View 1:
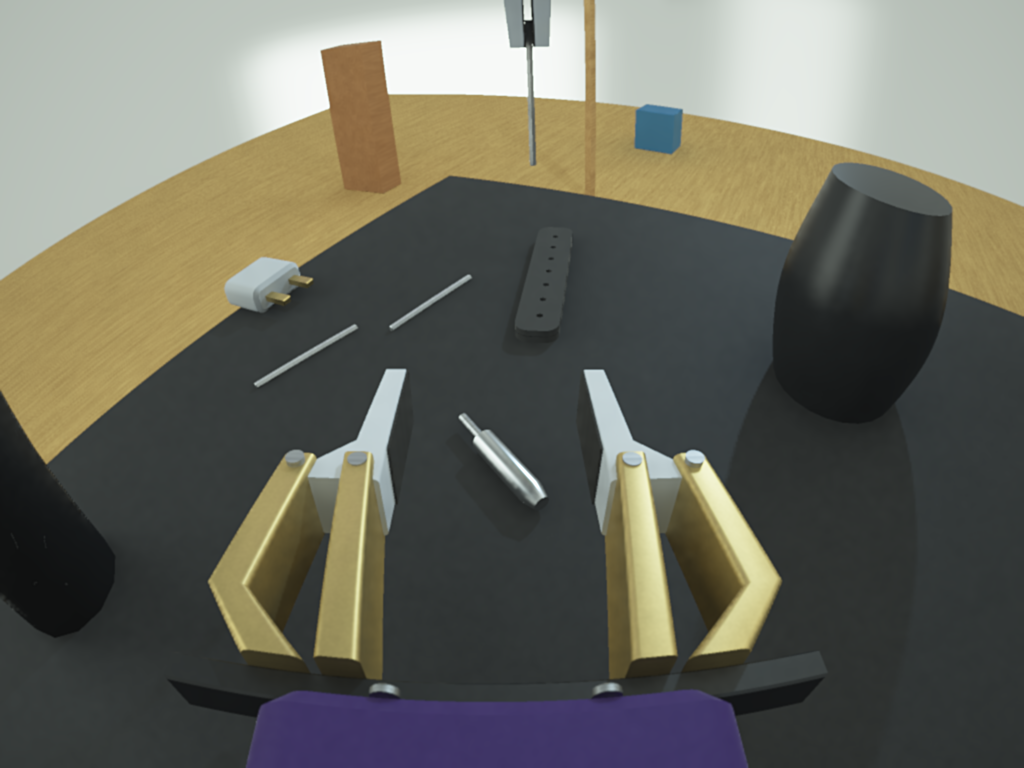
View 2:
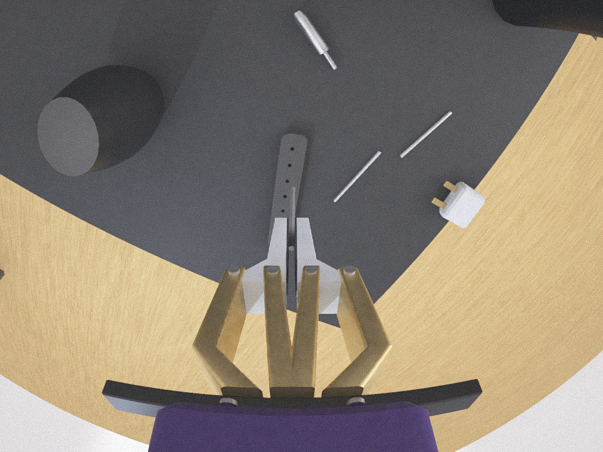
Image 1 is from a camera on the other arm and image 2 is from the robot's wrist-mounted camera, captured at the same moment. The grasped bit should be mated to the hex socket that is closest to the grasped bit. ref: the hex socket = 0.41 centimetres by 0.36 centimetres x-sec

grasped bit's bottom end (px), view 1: x=533, y=165
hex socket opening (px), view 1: x=539, y=315
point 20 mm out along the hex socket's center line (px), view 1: x=538, y=283
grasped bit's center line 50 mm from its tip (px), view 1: x=529, y=60
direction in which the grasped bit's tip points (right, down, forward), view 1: [0.04, 0.75, 0.66]
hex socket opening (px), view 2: x=292, y=149
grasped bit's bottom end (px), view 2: x=292, y=188
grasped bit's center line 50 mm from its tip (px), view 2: x=292, y=228
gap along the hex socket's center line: 85 mm
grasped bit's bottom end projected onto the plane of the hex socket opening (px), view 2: x=293, y=148
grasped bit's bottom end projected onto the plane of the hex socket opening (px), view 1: x=538, y=316

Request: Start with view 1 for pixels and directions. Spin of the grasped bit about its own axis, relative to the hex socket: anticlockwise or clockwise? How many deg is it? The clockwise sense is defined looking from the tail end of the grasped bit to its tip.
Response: Hard to tell from this view: somewhere between 14 degrees clockwise and 49 degrees anticlockwise. I'd look again from closer, or from another side.

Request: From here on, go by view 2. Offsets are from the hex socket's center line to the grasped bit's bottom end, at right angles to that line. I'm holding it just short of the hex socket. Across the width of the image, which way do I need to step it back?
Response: To the left.

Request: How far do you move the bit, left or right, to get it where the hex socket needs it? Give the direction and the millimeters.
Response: 1 mm left
